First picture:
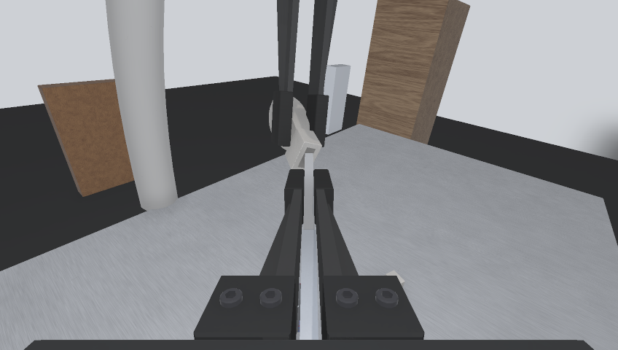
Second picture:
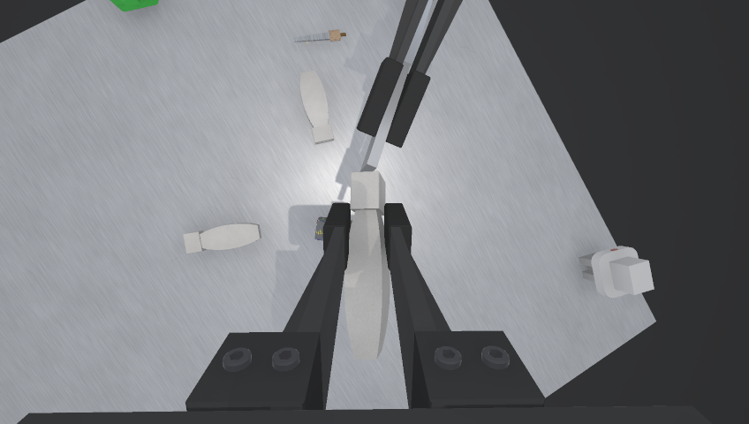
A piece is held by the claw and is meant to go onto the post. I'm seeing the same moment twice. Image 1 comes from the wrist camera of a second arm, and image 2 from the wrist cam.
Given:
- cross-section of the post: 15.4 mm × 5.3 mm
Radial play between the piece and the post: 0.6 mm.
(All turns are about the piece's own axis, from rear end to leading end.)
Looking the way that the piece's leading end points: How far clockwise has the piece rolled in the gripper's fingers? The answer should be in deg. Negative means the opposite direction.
-11
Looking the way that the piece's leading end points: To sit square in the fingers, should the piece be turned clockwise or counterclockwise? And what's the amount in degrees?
clockwise, 11°
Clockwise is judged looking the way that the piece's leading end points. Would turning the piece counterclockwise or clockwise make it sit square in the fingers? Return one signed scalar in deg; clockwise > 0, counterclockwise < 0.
11
